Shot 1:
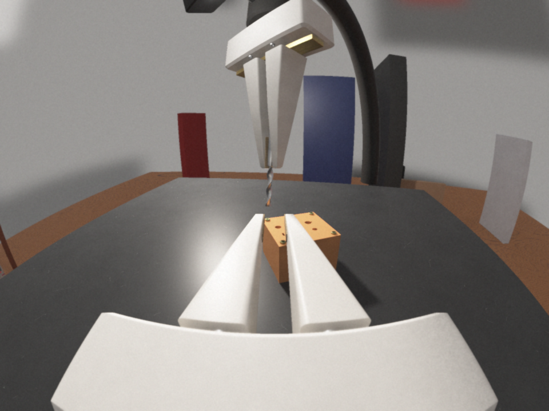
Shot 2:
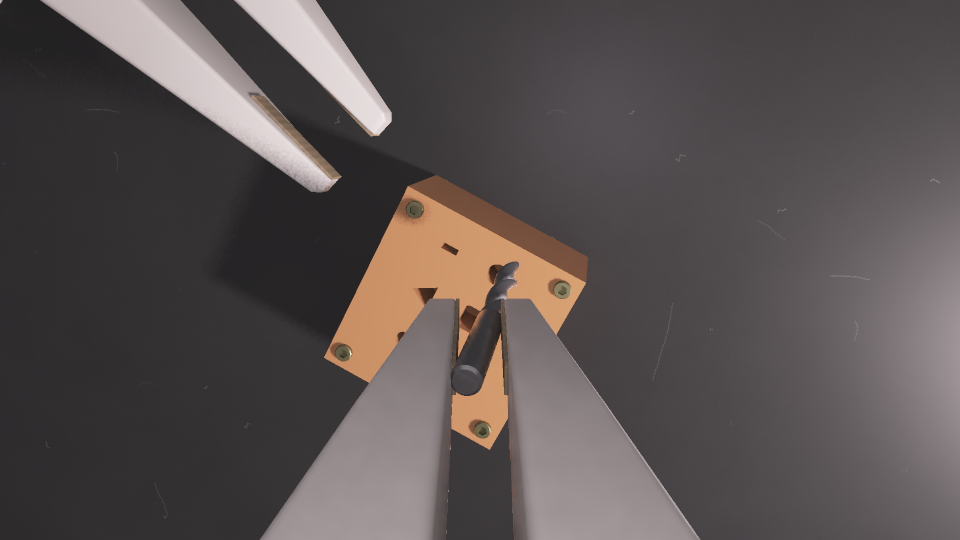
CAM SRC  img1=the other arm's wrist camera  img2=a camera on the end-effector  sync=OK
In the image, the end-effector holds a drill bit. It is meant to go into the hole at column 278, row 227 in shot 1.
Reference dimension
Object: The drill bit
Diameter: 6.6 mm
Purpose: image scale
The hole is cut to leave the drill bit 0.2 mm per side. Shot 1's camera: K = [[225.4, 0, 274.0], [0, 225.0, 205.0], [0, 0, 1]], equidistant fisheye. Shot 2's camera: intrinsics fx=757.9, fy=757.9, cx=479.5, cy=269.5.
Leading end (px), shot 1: (268, 206)
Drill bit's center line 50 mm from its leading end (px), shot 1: (270, 157)
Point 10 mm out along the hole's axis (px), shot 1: (278, 218)
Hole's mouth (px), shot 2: (497, 274)
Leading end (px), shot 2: (511, 270)
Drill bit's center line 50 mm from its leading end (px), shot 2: (485, 333)
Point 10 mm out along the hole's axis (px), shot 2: (493, 281)
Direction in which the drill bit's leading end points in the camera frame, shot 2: [0.16, -0.29, 0.94]
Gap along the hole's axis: 24.3 mm
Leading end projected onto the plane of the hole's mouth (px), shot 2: (519, 254)
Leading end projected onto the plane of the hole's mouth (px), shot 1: (268, 227)

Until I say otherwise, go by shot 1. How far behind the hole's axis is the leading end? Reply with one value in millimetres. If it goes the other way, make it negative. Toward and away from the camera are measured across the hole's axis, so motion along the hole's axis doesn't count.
0.4

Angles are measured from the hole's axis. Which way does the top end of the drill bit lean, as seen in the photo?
Right

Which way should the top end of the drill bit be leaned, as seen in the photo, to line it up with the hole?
Left

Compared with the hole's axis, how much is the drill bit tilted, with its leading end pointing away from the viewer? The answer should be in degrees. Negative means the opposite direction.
-3

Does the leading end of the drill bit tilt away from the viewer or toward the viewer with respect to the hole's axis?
Toward
